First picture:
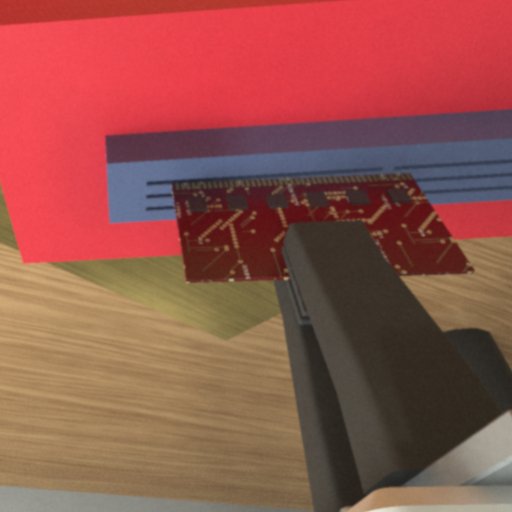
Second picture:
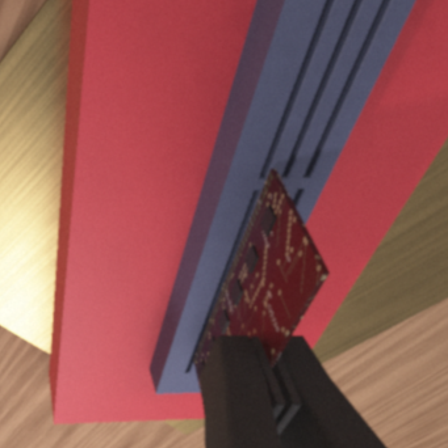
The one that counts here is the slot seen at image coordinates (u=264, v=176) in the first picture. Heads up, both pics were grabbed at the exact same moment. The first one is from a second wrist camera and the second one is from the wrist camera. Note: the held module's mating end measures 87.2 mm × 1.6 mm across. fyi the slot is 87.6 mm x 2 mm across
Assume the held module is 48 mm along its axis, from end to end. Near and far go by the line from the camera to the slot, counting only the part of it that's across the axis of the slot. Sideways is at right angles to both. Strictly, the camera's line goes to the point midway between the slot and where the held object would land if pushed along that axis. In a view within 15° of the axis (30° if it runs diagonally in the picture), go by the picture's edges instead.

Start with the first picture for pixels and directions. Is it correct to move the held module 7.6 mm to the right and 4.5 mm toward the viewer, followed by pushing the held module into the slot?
Not yet. That move goes the wrong way. Tilt the held module's tail end 5° away from the viewer, pivoting on its leading end. Move the held module 7.6 mm to the left and 4.5 mm toward the viewer. Then guide it straight in.
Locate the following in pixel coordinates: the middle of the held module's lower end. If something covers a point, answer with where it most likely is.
(288, 179)
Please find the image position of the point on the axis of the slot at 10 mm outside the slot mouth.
(270, 195)
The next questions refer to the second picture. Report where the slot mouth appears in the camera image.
(216, 297)
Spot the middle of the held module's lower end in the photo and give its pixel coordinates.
(226, 281)
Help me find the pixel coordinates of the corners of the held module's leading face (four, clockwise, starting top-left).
(267, 174), (273, 174), (198, 356), (194, 355)
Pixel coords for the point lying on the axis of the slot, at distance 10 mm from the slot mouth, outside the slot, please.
(224, 315)
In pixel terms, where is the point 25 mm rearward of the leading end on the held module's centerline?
(242, 330)
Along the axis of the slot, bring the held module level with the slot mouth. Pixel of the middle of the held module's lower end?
(225, 278)
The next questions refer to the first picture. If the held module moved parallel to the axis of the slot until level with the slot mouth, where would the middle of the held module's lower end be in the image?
(287, 176)
